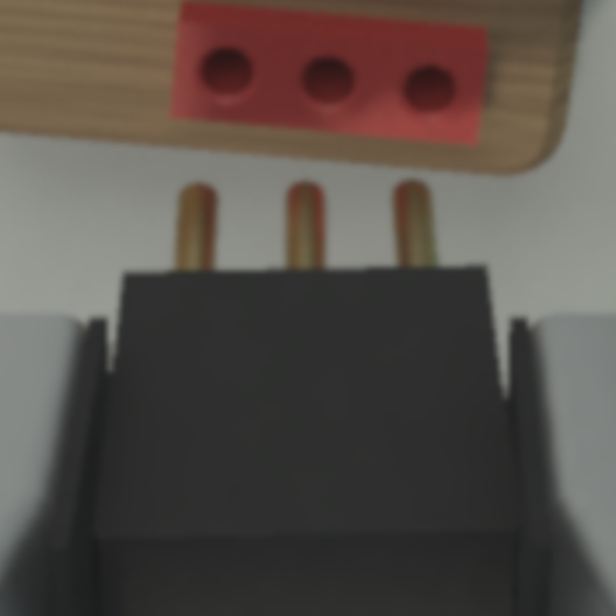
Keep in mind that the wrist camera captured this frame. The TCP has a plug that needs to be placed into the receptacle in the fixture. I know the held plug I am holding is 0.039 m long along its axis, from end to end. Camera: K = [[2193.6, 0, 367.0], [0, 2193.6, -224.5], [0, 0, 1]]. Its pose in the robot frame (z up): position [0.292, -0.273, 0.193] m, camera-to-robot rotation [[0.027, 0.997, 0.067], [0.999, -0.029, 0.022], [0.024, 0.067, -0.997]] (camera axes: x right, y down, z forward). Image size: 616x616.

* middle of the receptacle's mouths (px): (328, 84)
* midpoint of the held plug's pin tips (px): (305, 197)
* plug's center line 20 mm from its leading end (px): (306, 376)
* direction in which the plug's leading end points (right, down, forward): [-0.03, -0.42, 0.91]
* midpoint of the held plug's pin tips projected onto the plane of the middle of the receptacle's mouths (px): (308, 142)
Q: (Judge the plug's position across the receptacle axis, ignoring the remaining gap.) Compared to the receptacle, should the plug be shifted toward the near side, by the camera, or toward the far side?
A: Toward the near side, 5 mm.
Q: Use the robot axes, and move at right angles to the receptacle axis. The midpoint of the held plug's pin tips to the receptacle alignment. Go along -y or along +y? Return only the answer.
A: +y
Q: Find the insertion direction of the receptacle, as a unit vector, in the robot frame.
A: [-0.24, 0.03, -0.97]
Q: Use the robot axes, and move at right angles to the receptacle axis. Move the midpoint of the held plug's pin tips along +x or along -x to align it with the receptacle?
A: -x
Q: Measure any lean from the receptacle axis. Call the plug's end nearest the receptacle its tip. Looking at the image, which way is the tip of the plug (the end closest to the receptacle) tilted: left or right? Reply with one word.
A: left
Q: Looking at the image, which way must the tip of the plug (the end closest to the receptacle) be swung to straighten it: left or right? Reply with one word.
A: right
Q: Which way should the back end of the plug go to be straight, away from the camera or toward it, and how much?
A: Toward the camera, 7 degrees.
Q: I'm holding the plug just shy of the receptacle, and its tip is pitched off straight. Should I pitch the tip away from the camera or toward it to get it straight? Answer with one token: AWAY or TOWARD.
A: AWAY
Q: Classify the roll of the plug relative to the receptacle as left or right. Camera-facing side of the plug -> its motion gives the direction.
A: left
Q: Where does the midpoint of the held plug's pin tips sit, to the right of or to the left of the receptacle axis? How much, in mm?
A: left, 1 mm
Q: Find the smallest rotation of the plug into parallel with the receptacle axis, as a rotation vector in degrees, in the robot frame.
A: [1, -7, -1]
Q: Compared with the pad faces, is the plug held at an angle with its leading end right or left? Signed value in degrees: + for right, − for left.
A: -2
